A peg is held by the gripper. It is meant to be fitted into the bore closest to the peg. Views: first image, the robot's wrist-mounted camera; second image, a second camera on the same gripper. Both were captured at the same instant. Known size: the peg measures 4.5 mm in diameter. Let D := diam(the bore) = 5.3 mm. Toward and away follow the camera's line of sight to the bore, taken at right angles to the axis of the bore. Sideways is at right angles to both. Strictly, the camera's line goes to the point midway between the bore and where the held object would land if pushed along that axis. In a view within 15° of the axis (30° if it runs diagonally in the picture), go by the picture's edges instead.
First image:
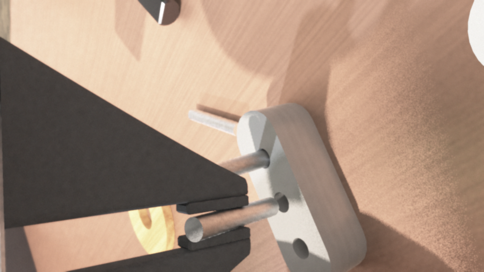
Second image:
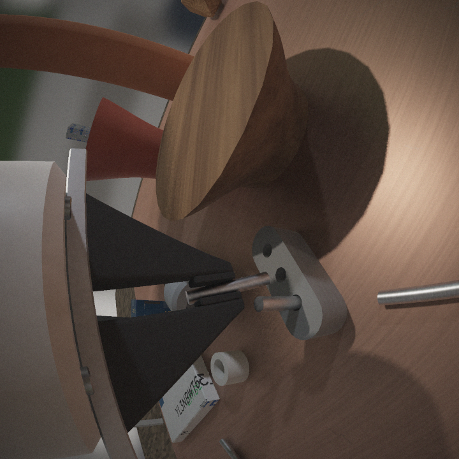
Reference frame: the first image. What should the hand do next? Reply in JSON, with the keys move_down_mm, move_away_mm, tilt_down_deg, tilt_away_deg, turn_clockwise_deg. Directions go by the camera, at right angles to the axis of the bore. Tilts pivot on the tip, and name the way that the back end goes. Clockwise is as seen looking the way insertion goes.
{"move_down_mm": 0.1, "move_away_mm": 1.9, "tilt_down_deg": 3, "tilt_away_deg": 21, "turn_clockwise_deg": 0}
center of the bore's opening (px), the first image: (281, 202)
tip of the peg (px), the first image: (270, 206)
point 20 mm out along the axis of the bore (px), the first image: (215, 230)
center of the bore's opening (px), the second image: (280, 274)
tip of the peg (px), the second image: (266, 278)
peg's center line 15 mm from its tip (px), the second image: (224, 288)
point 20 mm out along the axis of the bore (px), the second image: (231, 271)
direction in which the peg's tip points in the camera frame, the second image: [0.92, -0.17, 0.35]
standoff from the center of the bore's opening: 5.1 mm
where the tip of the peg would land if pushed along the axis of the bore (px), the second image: (277, 278)
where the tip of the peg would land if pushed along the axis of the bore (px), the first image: (285, 200)
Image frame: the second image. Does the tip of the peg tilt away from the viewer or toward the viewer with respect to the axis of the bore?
toward
